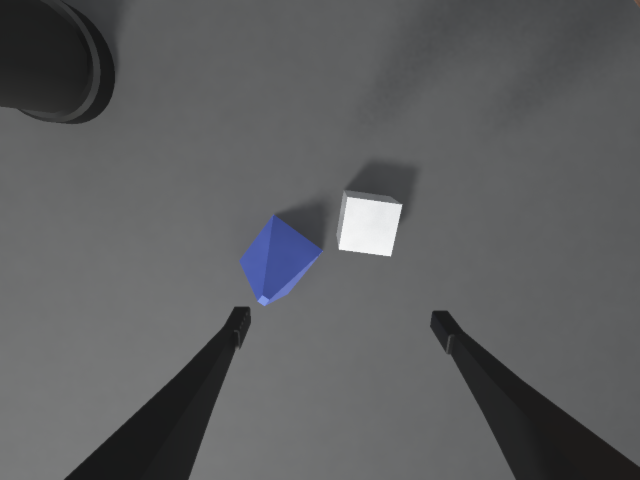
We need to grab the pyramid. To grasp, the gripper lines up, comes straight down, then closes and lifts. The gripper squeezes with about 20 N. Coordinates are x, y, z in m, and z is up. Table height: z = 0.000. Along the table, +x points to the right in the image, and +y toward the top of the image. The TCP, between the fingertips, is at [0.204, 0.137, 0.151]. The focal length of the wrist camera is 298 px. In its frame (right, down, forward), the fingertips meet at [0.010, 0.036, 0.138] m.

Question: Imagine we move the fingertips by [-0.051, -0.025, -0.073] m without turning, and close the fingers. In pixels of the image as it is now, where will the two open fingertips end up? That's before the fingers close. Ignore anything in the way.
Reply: [205, 291] and [320, 293]

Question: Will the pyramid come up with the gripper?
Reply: Yes

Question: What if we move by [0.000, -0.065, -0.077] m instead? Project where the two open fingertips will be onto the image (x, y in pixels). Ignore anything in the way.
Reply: [279, 336] and [387, 338]

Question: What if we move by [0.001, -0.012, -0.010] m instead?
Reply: [259, 325] and [424, 329]
